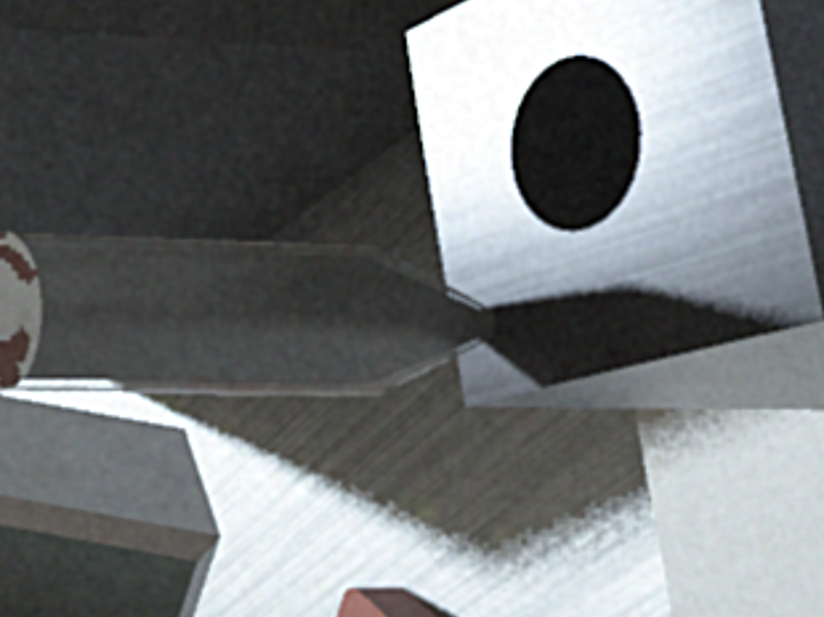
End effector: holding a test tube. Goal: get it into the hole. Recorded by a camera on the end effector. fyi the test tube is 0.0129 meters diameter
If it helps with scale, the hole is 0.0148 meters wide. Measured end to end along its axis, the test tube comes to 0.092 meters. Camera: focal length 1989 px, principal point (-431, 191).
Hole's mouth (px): (572, 142)
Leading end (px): (482, 323)
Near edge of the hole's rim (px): (642, 141)
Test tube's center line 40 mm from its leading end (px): (69, 313)
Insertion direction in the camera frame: [0.97, 0.04, 0.26]
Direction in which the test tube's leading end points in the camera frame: [0.97, 0.04, 0.26]
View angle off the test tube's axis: 50.4 degrees
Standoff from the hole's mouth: 0 mm
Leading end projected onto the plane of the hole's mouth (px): (484, 323)
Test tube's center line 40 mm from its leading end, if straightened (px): (69, 314)
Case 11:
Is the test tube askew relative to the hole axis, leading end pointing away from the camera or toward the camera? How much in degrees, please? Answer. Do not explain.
Toward, 0.1 degrees
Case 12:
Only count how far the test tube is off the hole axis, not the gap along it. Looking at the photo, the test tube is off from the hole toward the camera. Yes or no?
No
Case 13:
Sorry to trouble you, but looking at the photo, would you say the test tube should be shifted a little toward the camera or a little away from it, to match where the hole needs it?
toward
